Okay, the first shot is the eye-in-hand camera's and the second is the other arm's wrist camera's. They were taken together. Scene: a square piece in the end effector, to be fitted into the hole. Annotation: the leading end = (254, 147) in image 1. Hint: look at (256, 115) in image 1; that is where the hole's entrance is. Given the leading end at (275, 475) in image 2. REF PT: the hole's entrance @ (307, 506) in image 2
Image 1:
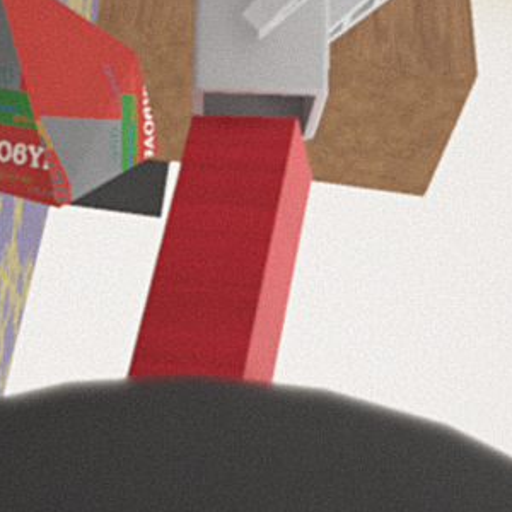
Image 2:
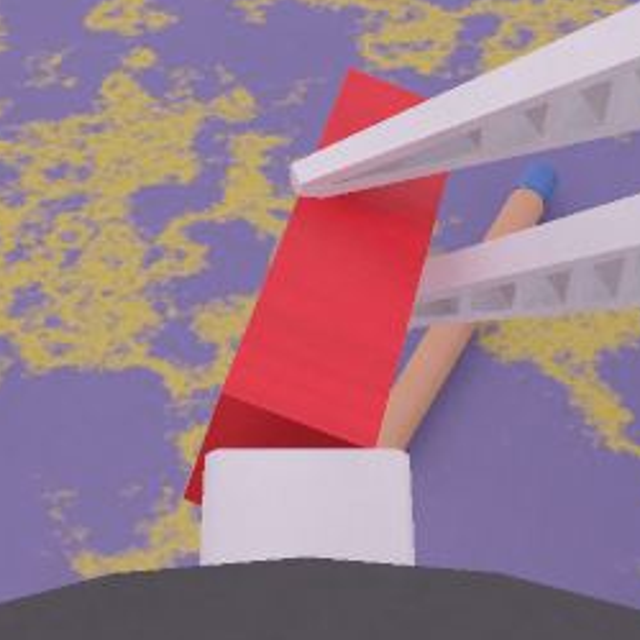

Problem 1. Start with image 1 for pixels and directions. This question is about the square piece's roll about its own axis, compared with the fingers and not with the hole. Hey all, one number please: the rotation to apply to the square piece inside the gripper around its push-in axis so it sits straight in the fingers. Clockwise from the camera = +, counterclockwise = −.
15.2°
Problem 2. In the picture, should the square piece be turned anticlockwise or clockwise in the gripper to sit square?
clockwise
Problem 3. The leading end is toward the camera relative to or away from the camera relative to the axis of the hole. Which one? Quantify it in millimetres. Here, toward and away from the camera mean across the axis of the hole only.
away, 4 mm
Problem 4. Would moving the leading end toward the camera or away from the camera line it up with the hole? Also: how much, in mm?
toward, 4 mm
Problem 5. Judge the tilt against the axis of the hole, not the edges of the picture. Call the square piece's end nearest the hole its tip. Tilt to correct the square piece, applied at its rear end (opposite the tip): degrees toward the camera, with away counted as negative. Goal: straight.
-12.7°
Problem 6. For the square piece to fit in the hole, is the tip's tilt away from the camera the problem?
Yes
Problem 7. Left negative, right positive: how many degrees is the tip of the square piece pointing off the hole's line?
9.8°
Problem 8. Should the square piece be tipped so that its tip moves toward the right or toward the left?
Its tip should move toward the left.
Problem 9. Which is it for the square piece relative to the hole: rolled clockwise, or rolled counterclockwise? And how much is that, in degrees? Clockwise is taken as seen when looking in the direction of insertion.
counterclockwise, 16.3°
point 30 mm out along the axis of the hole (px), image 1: (253, 284)
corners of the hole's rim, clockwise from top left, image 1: (203, 91), (316, 95), (303, 136), (202, 133)
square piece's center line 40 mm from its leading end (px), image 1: (208, 354)
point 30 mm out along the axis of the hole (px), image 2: (307, 311)
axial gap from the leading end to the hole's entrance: 4 mm
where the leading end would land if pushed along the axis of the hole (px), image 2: (274, 506)
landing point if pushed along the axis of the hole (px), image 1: (254, 123)
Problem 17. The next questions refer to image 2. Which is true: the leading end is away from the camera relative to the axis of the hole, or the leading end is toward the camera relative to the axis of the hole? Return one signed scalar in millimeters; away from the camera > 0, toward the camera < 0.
0
